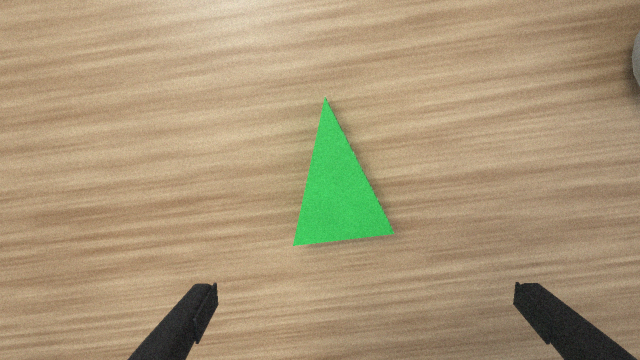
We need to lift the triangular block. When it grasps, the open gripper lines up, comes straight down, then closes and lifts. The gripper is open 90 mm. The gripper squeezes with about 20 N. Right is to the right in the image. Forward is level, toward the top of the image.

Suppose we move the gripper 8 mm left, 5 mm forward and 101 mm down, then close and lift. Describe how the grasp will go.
It's held firmly, and lifts cleanly.

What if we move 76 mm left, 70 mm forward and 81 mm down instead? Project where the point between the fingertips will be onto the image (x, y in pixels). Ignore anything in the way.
(188, 65)

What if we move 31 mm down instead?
(357, 251)

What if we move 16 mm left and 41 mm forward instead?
(311, 162)

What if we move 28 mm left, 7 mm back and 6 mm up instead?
(271, 325)

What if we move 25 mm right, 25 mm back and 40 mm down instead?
(416, 298)
